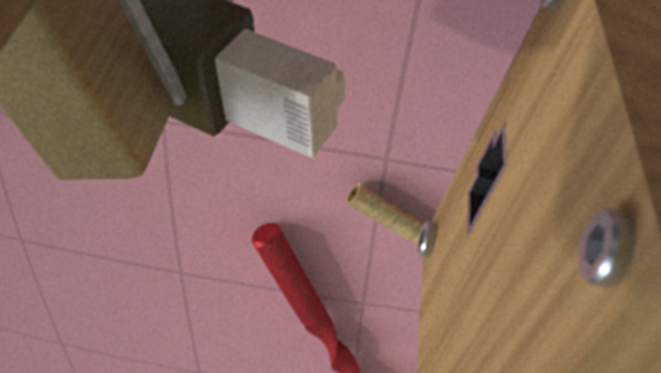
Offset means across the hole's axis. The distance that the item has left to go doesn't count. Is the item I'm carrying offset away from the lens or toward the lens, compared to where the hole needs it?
It's offset toward the lens.
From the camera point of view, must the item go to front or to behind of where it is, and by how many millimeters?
To behind, 2.0 mm
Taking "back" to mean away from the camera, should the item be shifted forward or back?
back
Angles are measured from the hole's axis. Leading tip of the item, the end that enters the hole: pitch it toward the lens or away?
Away
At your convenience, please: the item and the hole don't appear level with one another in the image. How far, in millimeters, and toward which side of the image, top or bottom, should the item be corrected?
Toward the bottom, 2.4 mm
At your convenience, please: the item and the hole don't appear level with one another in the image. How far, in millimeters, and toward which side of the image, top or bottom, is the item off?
Toward the top, 2.4 mm
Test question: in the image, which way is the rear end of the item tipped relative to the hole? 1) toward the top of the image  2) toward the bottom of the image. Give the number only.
1
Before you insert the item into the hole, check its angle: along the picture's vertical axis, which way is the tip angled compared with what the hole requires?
Down
